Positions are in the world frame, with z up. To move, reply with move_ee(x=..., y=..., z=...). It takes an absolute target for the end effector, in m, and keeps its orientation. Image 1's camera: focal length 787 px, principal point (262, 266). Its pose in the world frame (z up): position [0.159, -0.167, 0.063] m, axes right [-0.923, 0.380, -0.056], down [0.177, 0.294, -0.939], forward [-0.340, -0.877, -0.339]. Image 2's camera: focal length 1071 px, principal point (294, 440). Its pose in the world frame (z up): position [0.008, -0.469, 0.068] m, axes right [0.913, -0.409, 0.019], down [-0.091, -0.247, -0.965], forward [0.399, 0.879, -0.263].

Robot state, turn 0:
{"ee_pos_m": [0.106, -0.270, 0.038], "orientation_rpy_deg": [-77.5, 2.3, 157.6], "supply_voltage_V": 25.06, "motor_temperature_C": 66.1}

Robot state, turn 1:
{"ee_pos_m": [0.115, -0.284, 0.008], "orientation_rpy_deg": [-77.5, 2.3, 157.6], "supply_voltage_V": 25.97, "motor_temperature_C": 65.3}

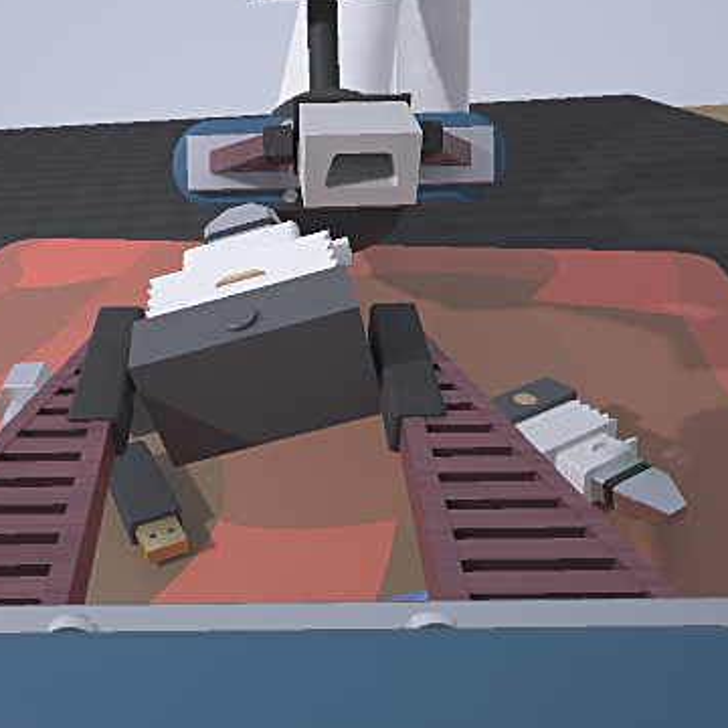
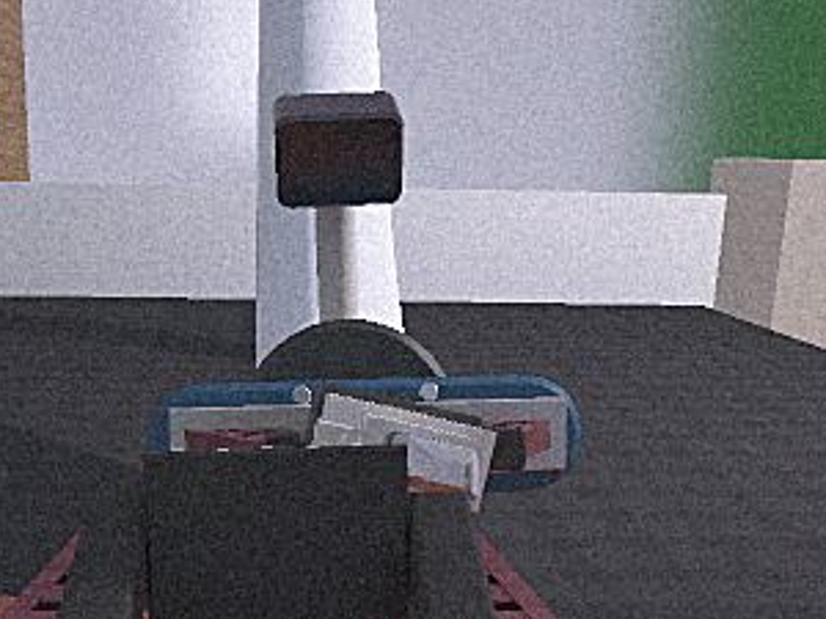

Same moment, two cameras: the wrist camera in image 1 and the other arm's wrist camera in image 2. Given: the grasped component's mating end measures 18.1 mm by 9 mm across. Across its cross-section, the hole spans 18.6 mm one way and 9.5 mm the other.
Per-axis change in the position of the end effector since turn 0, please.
[0.009, -0.014, -0.030]
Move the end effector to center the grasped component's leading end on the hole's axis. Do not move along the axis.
move_ee(x=0.087, y=-0.274, z=0.004)
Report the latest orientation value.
[-77.5, 2.3, 157.6]
